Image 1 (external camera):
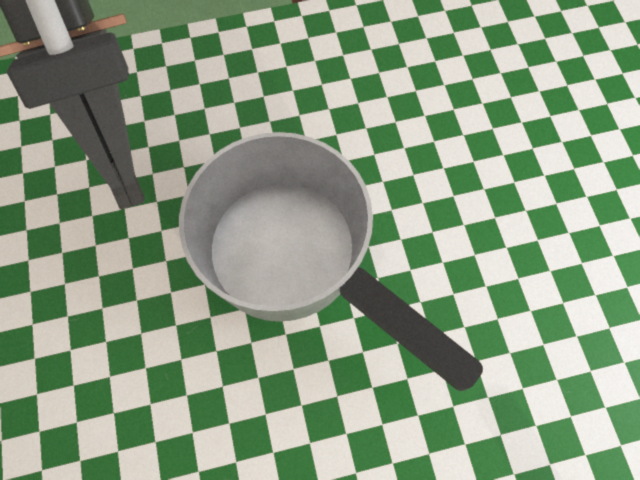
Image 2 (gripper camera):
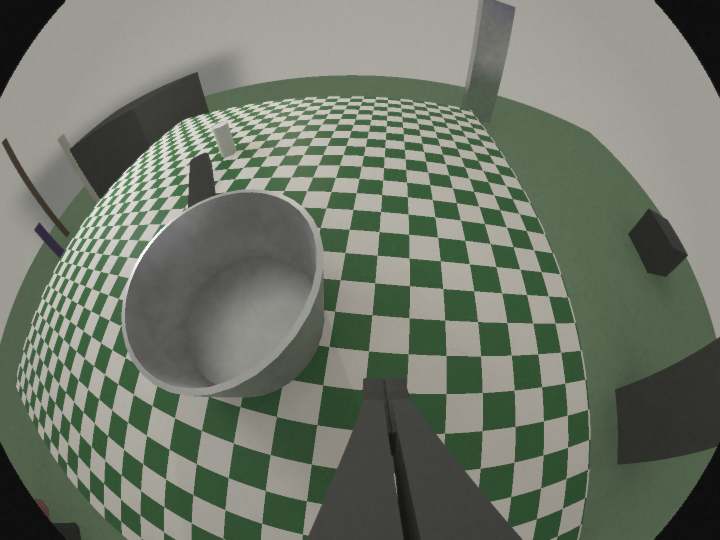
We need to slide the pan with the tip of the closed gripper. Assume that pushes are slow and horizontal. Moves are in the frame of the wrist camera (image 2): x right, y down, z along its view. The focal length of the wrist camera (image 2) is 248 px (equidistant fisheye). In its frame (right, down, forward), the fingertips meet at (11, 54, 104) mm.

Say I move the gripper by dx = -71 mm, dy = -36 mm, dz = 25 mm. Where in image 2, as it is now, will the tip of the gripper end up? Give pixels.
(252, 303)

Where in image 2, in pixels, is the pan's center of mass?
(231, 296)

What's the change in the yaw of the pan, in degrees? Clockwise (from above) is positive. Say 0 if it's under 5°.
0

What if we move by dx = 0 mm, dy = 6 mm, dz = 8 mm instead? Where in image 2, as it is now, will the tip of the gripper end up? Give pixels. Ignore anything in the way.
(381, 392)

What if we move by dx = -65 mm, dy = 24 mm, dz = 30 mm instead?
(272, 396)
